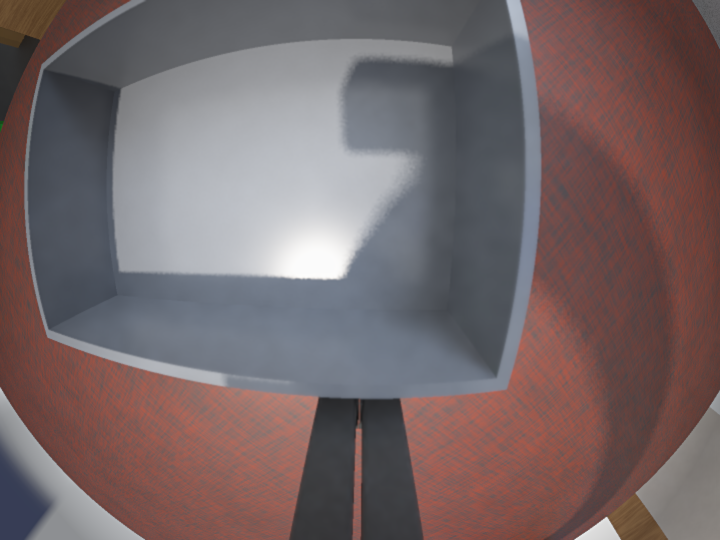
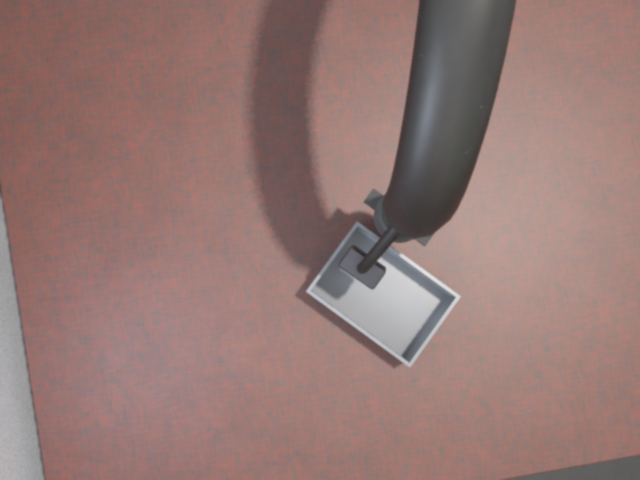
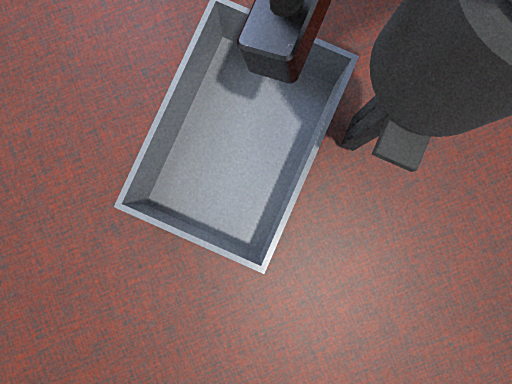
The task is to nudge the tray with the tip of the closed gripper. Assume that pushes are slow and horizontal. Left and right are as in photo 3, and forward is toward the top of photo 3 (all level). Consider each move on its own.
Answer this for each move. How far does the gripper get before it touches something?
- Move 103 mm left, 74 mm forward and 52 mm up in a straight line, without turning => About 22 mm
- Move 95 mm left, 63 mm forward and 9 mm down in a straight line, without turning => About 21 mm
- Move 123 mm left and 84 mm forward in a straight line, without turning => About 21 mm
